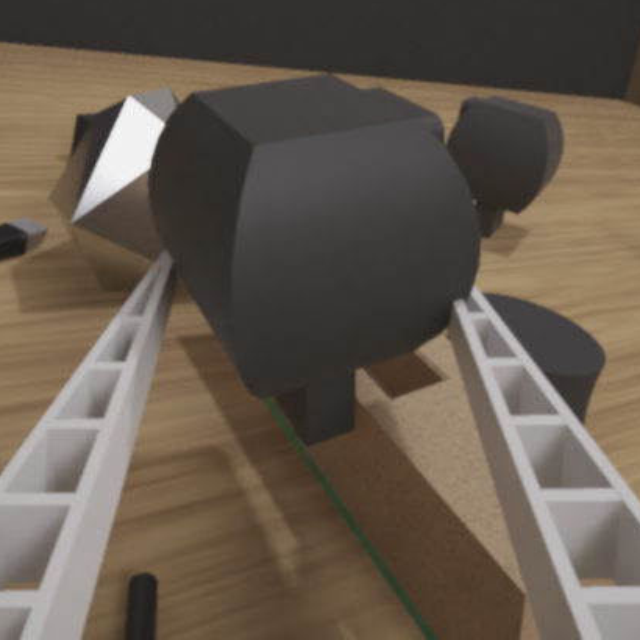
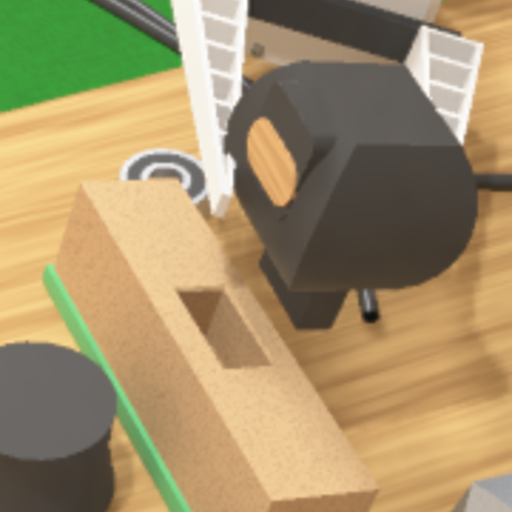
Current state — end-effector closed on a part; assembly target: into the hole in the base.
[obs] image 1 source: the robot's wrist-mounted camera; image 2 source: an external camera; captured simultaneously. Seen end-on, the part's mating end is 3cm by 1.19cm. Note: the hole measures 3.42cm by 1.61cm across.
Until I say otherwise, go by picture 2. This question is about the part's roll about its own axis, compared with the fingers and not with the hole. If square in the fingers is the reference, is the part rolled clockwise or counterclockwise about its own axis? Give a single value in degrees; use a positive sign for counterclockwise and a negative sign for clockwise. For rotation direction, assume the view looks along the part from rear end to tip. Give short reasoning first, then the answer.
Across its tip, its midline runs from x=277, y=297 to x=309, y=297
Square in the fingers, that would run from x=275, y=292 to x=311, y=302
So it's rolled about 25° counterclockwise
=> +25
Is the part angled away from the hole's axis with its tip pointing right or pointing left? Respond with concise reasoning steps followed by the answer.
Tip at x=293, y=297
50 mm back along its center line: x=353, y=166
If it were straight, that would be at x=346, y=164
The difference has a component of 6.7 px right
At about 3.51 px/mm, that's 6.7 / 3.51 = 1.9 mm
Its rear end leans asin(1.9 / 50) = 2° that way, so its tip points left
=> left
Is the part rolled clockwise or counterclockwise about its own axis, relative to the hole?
clockwise
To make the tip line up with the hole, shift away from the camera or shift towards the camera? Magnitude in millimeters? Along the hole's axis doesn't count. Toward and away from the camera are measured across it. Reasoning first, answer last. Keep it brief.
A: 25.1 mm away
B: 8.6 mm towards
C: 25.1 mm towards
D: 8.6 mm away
Picture 2: tip at x=293, y=297, hole at x=224, y=326
Picture 1: tip at x=302, y=399, hole at x=379, y=347
Let g be the gap along the axis, d the offset away from picture 2's camera, and s the offset to the right in picture 2
s ≈ 15.9 mm
In picture 2 it looks 15.2 mm out along the axis: 0.81 g + 0.59 d - 0.01 s = 15.2
In picture 1 it looks -13.3 mm out along the axis: 0.82 g - 0.57 d + 0.03 s = -13.3
Solving: g = 0.7 mm, d = 25.1 mm
=> C
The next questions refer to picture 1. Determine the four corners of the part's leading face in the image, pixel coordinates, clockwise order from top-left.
x=257, y=371, x=298, y=359, x=352, y=431, x=306, y=447
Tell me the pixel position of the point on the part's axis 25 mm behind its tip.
x=300, y=305
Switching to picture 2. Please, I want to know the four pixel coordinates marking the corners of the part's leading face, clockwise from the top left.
x=259, y=266, x=291, y=266, x=328, y=329, x=295, y=330
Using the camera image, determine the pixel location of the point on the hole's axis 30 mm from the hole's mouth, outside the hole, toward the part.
x=255, y=246
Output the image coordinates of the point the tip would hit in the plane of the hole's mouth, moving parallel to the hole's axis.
x=293, y=299
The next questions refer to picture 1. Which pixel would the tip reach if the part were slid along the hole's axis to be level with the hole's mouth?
x=301, y=401
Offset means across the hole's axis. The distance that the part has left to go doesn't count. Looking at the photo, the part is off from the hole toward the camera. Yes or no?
Yes
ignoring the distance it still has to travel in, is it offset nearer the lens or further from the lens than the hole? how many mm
nearer the lens, 23.1 mm
